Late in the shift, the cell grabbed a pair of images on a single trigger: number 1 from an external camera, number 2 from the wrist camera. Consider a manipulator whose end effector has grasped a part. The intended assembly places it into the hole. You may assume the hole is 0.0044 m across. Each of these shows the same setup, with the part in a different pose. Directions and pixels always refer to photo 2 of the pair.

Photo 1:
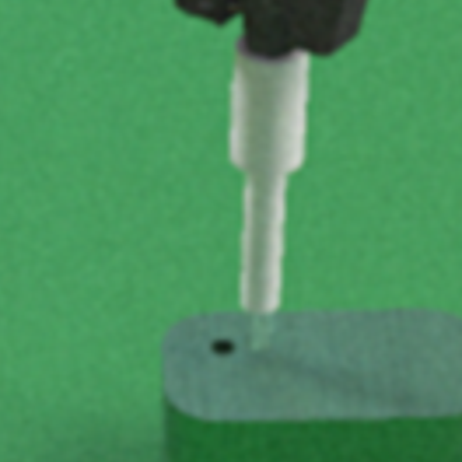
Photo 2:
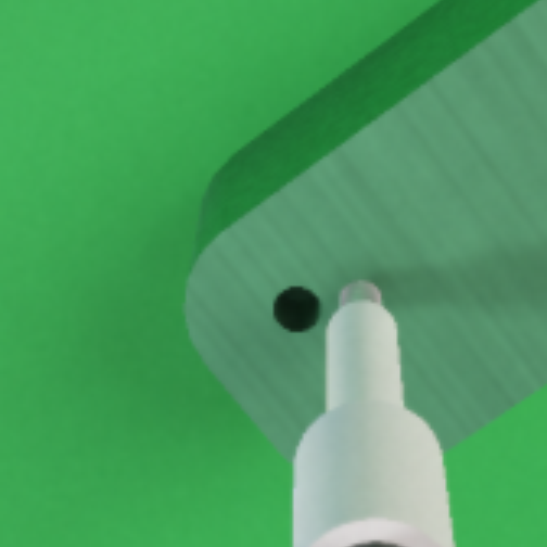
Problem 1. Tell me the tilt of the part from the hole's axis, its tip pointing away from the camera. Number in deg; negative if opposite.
0
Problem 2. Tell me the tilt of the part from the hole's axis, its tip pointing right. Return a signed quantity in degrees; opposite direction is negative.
0
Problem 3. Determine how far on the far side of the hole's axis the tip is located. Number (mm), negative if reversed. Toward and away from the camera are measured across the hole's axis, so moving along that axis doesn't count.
-1.7
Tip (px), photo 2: [360, 300]
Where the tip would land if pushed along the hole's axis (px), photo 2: [359, 292]

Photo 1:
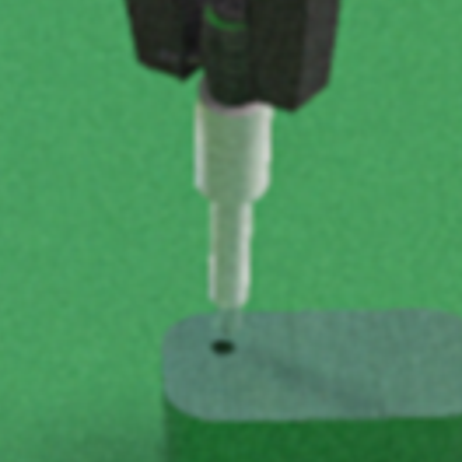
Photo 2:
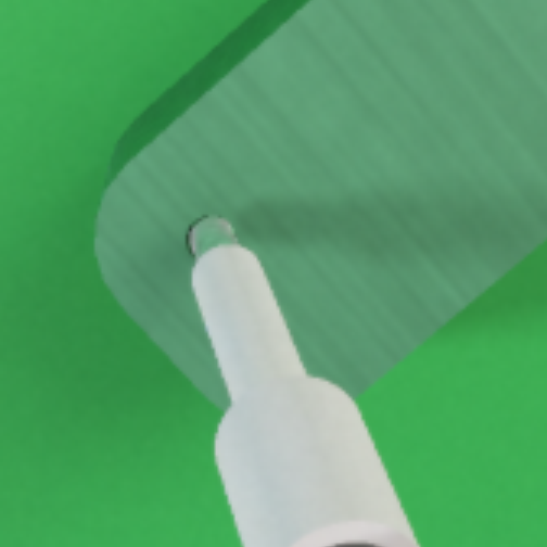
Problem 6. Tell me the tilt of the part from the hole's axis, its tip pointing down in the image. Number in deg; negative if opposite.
-12
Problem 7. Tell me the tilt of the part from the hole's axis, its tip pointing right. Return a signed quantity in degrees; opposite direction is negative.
-9
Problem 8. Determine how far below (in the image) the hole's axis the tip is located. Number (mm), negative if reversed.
-1.1
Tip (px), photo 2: [211, 236]
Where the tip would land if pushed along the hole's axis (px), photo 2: [211, 227]

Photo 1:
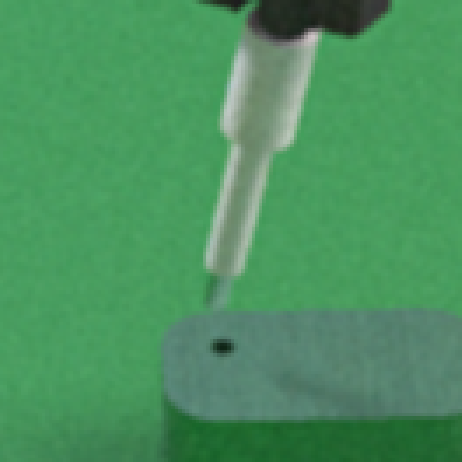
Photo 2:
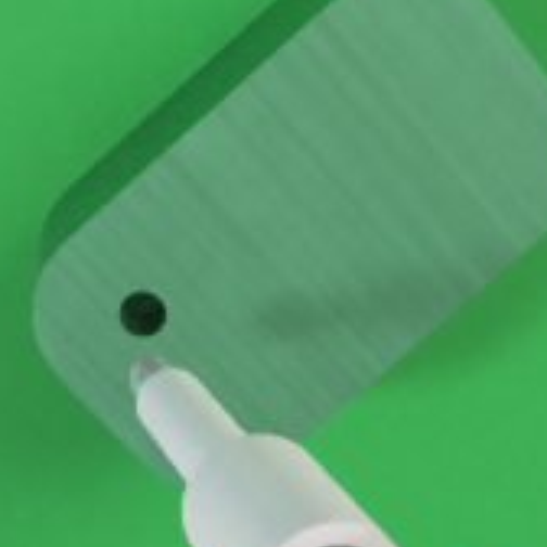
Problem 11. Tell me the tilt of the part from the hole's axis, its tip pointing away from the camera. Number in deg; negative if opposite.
0
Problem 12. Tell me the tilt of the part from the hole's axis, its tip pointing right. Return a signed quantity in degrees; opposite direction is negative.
-11
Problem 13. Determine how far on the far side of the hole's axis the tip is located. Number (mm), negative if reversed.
2.9
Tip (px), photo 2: [150, 376]
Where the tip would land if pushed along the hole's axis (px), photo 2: [147, 344]

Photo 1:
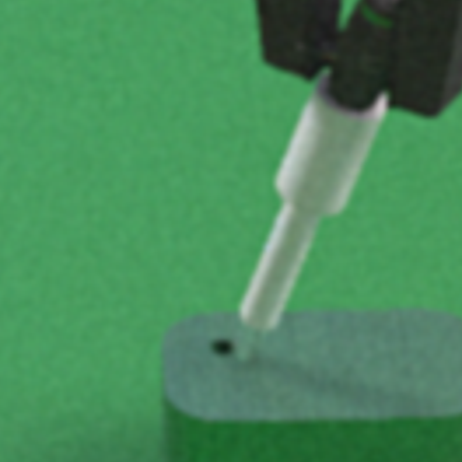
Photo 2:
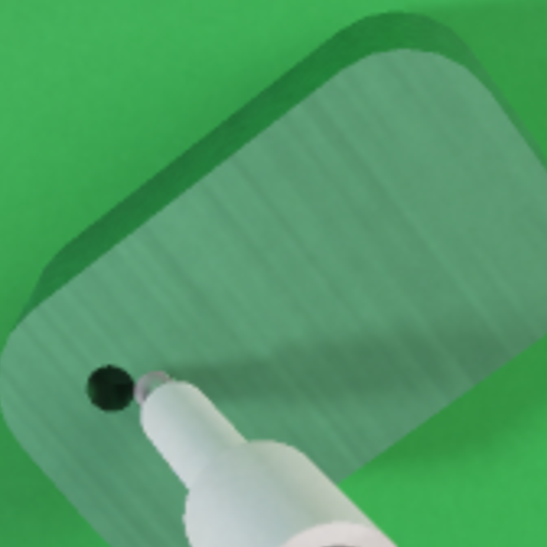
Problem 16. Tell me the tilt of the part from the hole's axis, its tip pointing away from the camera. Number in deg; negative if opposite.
8
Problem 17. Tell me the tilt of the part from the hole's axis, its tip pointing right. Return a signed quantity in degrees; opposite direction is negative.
-15
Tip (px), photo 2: [155, 391]
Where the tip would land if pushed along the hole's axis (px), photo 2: [155, 389]
